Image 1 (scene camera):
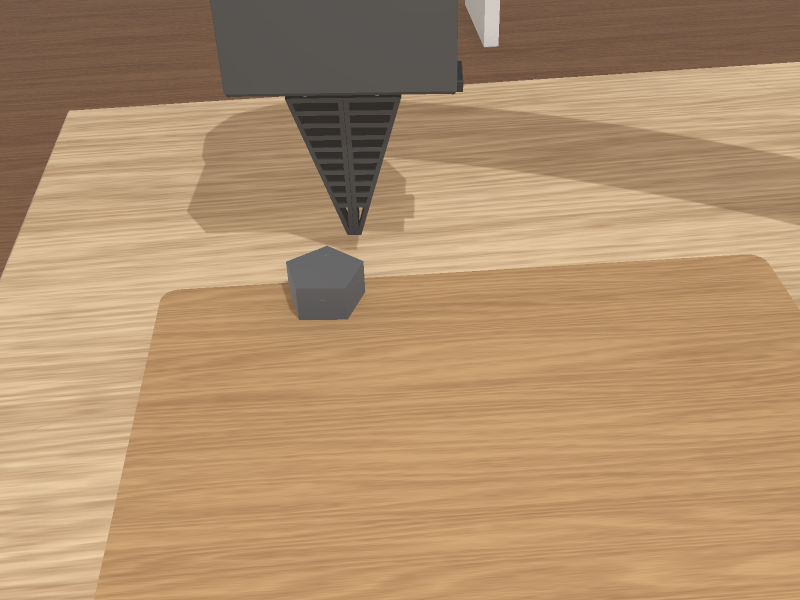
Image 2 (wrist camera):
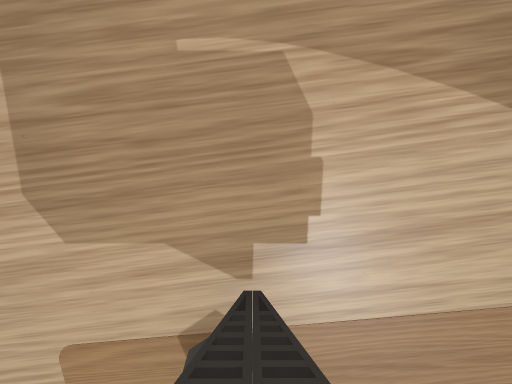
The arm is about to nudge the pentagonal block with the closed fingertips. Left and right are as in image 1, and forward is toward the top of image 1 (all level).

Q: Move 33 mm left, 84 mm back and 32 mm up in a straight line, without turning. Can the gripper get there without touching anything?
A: Yes
